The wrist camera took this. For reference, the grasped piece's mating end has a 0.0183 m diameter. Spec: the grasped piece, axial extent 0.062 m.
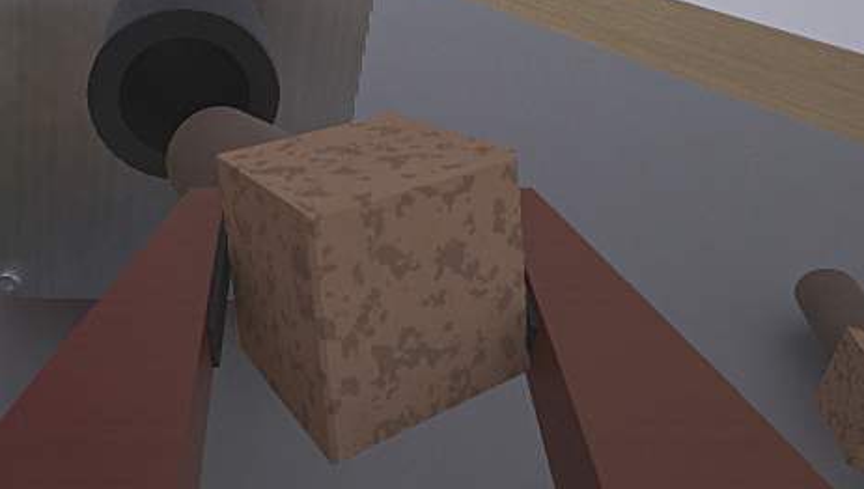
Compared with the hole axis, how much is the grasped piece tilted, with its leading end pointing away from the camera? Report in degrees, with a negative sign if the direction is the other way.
15

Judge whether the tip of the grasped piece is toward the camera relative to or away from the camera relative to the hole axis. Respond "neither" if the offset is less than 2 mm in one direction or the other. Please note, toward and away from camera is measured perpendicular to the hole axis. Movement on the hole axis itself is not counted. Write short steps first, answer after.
Leading end at (217, 157), hole at (185, 98)
Gap along the axis ≈ 5.6 mm
Pushed straight in, it lands at (216, 142)
Its miss has a component of 45.5 px away from the camera
Scale that way ≈ 4.99 px/mm
Offset = 45.5 / 4.99 = 9.1 mm
Final answer: Away

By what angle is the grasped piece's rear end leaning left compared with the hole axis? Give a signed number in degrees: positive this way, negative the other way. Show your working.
Leading end at (217, 157)
50 mm back along its center line: (365, 257)
If it were straight, that would be at (232, 380)
The difference has a component of 136.0 px right
At about 8.9 px/mm, that's 136.0 / 8.9 = 15.3 mm
Its rear end leans asin(15.3 / 50) = 18° that way, so its leading end points left
Final answer: -18

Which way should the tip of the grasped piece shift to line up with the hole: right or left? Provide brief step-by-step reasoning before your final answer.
Leading end at (217, 157), hole at (185, 98)
Gap along the axis ≈ 5.6 mm
Pushed straight in, it lands at (216, 142)
Its miss has a component of 29.3 px right
Scale that way ≈ 5.6 px/mm
Offset = 29.3 / 5.6 = 5.2 mm
Final answer: Left

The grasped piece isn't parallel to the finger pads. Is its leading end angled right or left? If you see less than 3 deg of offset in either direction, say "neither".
Left
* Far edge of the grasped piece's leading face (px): (222, 207)
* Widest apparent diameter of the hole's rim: 132 px
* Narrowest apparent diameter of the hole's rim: 118 px
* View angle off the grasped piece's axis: 24 deg
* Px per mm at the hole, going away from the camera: 5.1
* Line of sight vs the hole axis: 24 deg
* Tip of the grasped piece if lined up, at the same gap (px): (185, 112)
